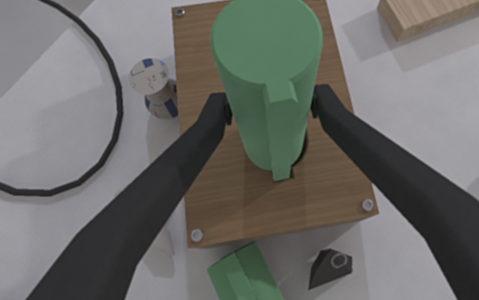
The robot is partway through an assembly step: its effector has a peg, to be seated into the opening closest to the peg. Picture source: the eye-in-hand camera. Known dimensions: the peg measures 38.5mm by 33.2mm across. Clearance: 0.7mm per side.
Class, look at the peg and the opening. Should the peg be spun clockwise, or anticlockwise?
clockwise
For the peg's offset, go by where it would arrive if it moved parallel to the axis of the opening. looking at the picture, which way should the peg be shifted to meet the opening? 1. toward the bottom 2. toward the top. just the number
2
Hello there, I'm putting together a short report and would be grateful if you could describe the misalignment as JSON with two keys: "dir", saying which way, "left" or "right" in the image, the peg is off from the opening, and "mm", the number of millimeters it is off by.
{"dir": "left", "mm": 2.2}
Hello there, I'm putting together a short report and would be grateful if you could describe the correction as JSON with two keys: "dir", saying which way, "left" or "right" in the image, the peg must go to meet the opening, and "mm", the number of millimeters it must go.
{"dir": "right", "mm": 2.2}
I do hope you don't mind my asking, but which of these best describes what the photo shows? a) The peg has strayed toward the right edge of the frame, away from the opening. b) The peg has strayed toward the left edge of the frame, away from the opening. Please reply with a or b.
b
